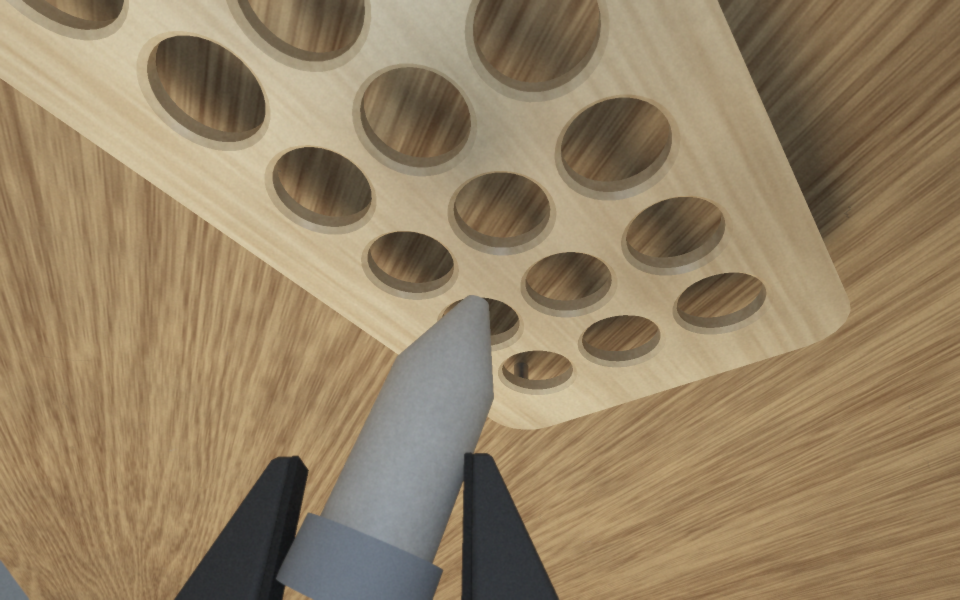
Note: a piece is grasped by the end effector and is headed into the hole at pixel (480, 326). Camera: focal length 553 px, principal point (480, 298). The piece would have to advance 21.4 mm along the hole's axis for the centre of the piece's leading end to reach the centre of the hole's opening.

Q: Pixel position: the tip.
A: (477, 302)
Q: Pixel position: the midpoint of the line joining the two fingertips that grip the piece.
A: (384, 460)
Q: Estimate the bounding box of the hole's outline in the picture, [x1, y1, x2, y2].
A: [441, 300, 519, 349]
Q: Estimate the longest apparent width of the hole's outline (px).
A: 78
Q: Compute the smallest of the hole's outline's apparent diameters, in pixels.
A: 49
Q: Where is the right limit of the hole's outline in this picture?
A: (519, 329)
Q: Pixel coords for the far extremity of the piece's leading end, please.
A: (477, 308)
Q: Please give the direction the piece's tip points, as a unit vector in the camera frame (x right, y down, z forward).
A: [0.35, -0.82, 0.46]
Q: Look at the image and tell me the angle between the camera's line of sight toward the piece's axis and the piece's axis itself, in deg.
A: 63
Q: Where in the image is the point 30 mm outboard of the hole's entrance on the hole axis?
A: (473, 434)
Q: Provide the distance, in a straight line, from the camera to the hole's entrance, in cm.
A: 14.0 cm
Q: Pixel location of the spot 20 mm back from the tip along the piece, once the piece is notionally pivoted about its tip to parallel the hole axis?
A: (470, 397)
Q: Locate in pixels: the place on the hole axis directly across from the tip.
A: (475, 399)
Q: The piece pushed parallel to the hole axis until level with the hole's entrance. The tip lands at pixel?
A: (483, 224)
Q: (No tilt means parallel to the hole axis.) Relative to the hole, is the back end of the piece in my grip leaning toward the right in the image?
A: No
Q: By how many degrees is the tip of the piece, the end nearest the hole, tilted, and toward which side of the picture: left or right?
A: 17° to the right
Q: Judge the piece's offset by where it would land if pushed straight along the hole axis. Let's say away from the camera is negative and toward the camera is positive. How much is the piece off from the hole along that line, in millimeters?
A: +34 mm
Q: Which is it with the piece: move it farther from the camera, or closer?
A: Move it farther from the camera, 34 mm.
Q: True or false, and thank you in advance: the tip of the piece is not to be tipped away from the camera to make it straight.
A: False
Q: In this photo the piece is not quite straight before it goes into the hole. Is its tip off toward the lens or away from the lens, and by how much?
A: Toward the lens, 12°
